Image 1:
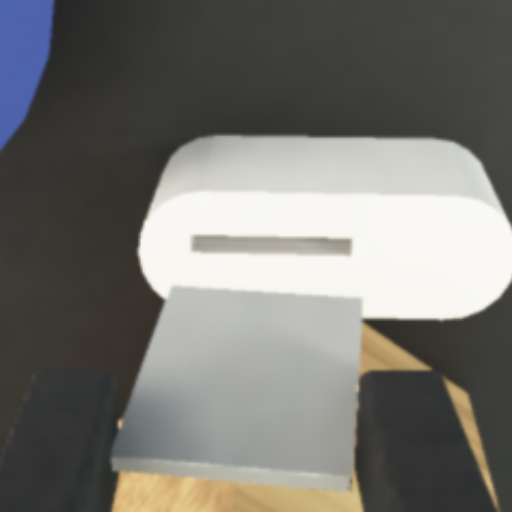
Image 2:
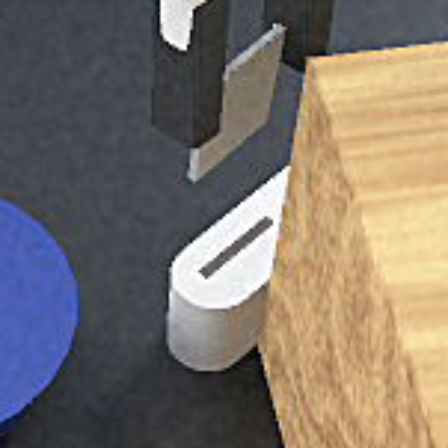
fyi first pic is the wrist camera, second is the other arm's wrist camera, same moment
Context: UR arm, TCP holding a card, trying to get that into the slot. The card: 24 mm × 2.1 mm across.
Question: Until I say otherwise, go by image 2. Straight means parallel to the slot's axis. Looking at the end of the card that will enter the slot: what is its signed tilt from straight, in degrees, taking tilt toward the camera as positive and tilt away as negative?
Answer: -7.5°
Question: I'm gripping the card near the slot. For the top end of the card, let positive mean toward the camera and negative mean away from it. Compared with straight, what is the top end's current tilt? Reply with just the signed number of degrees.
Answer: 7.5
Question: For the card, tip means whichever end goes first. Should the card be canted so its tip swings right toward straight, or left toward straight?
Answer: Right
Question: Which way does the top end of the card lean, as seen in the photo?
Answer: Right
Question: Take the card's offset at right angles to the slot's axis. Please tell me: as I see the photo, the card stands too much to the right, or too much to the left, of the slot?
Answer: Too much to the left
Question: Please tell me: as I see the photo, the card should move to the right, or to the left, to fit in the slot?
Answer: To the right
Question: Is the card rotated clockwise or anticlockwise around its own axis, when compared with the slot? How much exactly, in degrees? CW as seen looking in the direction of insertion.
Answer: 0.0 deg
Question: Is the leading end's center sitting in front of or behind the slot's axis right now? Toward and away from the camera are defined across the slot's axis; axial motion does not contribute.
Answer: Behind
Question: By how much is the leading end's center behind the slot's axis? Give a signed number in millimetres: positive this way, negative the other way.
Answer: 4
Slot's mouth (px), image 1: (271, 245)
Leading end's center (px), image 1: (266, 297)
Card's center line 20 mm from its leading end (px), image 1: (245, 398)
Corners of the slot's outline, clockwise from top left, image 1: (189, 234), (353, 237), (352, 256), (190, 253)
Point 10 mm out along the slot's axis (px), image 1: (269, 273)
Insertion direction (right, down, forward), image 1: [0.06, -0.48, 0.87]
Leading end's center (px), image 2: (227, 149)
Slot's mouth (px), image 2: (236, 246)
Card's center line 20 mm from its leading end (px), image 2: (237, 94)
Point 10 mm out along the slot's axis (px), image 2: (240, 220)
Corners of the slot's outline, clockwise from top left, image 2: (197, 271), (266, 215), (275, 222), (206, 279)
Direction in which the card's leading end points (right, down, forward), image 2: [0.00, 0.39, 0.92]
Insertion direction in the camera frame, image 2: [0.01, 0.51, 0.86]
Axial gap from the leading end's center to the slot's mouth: 29 mm
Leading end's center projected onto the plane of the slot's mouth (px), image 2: (218, 232)
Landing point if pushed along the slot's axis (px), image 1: (272, 207)
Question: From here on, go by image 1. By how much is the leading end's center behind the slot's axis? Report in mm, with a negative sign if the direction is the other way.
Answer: -6
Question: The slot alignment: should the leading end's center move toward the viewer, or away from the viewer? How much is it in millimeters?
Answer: Away, 6 mm
